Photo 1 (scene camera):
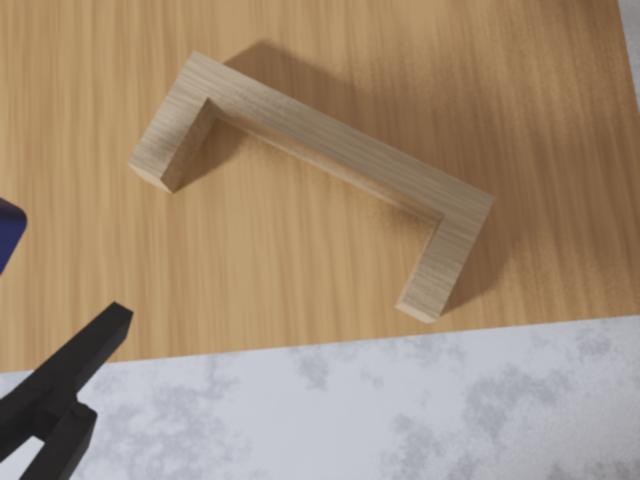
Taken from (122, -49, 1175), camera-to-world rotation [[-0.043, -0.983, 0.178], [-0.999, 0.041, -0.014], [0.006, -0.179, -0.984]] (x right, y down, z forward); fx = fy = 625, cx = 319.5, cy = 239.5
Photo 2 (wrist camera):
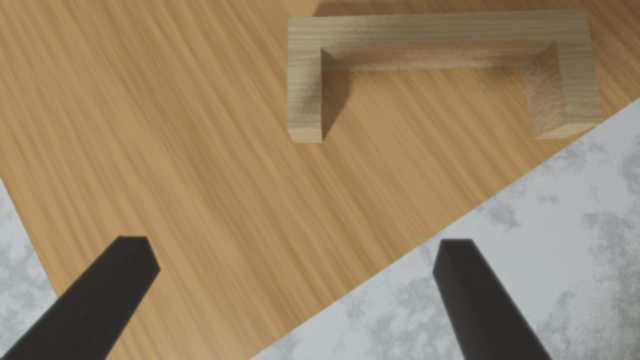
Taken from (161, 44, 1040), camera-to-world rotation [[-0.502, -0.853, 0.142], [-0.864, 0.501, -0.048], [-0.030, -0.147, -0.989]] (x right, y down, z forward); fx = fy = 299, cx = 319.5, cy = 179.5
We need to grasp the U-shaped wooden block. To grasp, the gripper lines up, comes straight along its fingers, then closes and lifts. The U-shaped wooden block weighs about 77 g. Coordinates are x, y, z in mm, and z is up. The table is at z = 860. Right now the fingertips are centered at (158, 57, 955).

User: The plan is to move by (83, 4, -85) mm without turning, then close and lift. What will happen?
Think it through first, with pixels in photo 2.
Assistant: Open fingertips: (170, 121) and (301, 121)
Their height above the table: 10 mm
Way in: a finger hits the U-shaped wooden block at (298, 128).
Answer: A finger hits the U-shaped wooden block on the way in.
